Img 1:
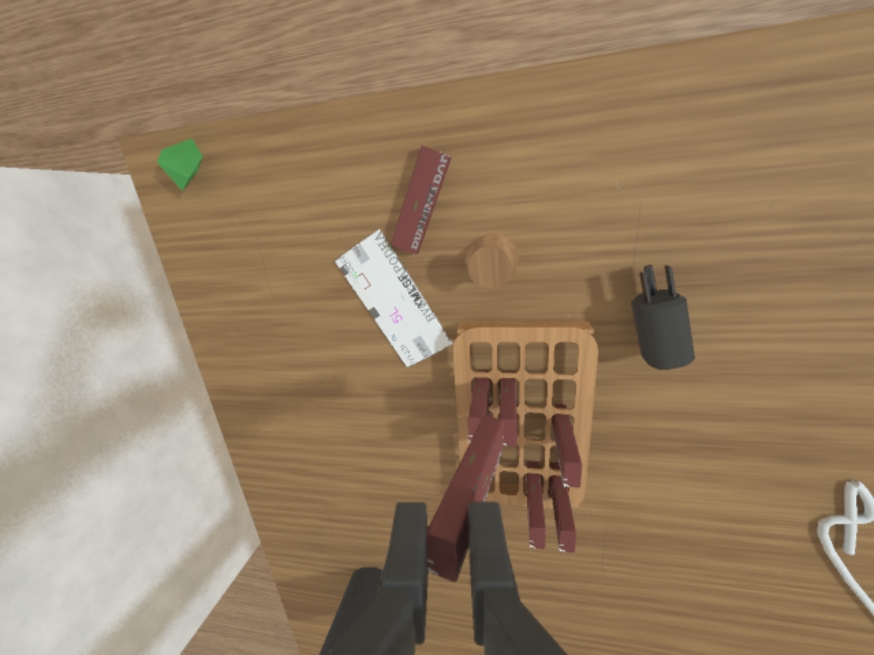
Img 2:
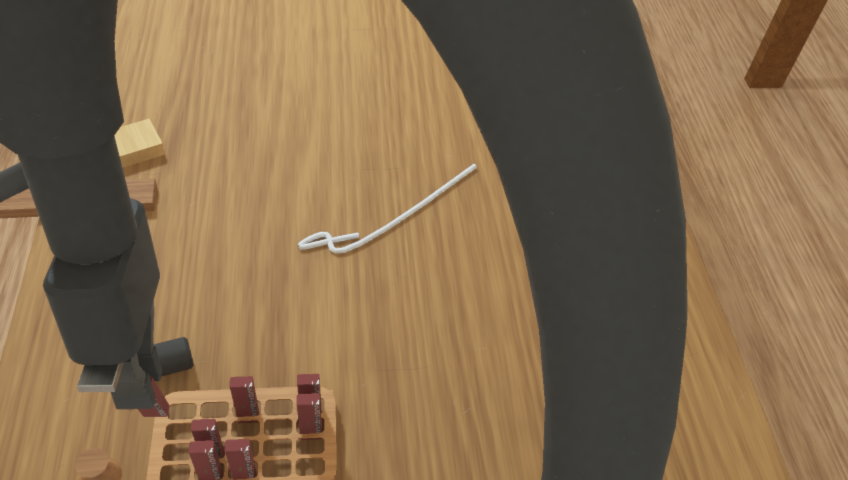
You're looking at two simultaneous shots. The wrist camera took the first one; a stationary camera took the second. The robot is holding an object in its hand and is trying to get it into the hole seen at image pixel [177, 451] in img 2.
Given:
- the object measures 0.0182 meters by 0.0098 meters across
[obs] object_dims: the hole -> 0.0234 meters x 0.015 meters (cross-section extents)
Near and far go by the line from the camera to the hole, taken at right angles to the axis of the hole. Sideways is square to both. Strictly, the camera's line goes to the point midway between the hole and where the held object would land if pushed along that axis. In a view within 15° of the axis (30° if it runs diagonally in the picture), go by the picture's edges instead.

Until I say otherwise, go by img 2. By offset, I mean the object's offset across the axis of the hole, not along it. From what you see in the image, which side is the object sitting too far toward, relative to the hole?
The left

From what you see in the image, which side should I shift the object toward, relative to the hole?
The right
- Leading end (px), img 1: (492, 433)
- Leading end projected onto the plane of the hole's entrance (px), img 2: (175, 459)
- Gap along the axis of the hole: 82.8 mm
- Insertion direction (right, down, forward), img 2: [-0.06, 0.64, 0.77]
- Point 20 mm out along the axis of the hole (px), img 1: (508, 371)
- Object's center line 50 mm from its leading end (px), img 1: (454, 526)
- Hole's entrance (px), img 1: (508, 358)
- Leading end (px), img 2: (156, 410)
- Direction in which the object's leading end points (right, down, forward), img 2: [-0.09, 0.47, 0.88]
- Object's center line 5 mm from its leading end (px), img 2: (154, 408)
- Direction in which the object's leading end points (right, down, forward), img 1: [0.39, -0.36, 0.85]
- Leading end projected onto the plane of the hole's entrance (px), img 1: (498, 356)
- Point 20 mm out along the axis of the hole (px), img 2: (173, 440)

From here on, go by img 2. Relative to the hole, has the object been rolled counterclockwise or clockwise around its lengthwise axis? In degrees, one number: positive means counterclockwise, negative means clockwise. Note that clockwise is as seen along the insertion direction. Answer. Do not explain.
-2

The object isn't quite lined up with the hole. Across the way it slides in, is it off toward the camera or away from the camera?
toward

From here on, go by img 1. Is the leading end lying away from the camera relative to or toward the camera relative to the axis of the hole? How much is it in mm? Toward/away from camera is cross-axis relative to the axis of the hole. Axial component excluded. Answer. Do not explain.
Toward, 0.6 mm

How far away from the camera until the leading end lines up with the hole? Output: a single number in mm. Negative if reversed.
0.6

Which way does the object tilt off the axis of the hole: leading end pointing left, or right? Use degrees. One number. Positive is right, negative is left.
12

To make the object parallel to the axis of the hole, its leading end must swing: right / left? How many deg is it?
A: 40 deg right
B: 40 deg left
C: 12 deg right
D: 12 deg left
D
